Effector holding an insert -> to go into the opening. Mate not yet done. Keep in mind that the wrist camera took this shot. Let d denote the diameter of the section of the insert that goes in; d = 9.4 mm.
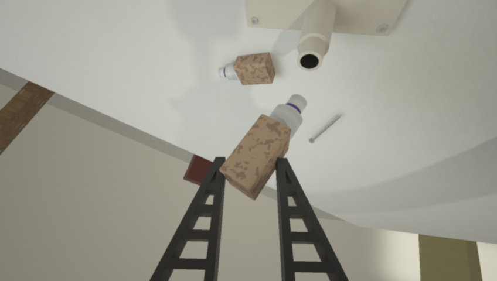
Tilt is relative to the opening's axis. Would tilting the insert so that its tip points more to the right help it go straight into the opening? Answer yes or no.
no
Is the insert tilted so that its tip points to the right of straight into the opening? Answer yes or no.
yes
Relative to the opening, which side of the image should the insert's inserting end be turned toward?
Left
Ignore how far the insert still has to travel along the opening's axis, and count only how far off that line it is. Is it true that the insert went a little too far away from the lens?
Yes
